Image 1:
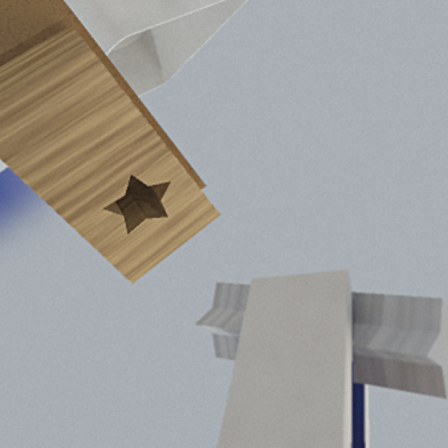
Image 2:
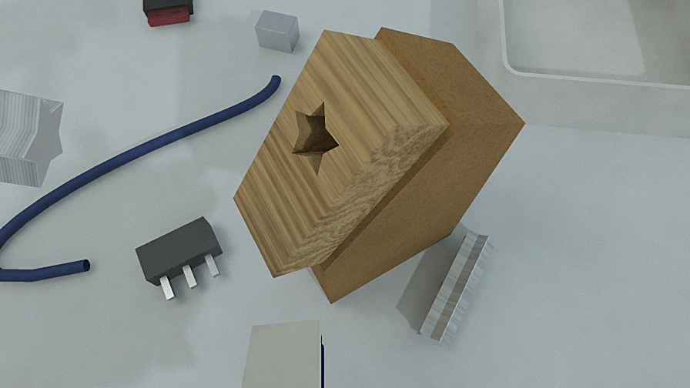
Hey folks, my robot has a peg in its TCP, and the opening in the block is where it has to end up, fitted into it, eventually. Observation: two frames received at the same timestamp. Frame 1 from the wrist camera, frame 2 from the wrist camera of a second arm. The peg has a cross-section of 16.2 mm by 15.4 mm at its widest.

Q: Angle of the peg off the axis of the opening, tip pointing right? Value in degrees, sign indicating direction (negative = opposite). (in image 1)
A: -28
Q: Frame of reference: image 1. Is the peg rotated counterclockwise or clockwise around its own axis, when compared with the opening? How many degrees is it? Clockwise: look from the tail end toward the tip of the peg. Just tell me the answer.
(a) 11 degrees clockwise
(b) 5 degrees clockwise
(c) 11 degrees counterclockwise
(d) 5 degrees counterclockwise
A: a
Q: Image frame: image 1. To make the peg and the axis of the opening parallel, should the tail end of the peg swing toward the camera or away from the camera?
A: Away
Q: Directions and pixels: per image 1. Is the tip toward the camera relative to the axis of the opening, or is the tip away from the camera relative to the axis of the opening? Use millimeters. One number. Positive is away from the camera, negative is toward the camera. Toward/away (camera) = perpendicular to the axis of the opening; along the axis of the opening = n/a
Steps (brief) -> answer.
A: Image 1: tip at (225, 317), opening at (140, 203)
Image 2: tip at (47, 140), opening at (312, 137)
Let g be the gap along the axis, d the offset away from image 1's camera, and s the offset to the right in image 1
s ≈ 2.0 mm
In image 1 it looks 32.0 mm out along the axis: 0.55 g + 0.84 d - 0.01 s = 32.0
In image 2 it looks 45.8 mm out along the axis: 0.77 g - 0.53 d + 0.37 s = 45.8
Solving: g = 58.4 mm, d = -0.1 mm
Answer: -0.1
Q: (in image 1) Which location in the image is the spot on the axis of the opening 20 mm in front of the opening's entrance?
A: (162, 237)
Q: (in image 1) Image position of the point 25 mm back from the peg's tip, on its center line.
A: (306, 327)
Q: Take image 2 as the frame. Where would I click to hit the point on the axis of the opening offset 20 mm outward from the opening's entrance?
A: (247, 140)
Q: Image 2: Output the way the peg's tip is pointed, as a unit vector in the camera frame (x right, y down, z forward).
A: [0.94, 0.17, 0.30]
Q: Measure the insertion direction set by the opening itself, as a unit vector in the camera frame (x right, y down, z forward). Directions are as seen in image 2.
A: [0.71, -0.13, 0.69]
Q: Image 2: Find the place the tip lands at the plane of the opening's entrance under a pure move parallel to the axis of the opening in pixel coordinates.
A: (309, 132)
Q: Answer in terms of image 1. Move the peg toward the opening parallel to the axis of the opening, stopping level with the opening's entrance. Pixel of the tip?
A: (146, 199)
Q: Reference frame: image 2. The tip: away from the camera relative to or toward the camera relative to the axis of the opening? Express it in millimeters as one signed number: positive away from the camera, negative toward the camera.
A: 1.3
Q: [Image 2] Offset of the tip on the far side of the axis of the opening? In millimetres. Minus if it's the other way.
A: 1.3
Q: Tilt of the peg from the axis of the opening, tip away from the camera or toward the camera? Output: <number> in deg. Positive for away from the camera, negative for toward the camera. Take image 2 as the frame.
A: -28
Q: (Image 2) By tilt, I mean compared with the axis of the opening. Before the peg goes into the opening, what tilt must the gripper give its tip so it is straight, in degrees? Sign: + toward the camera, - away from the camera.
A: -28°
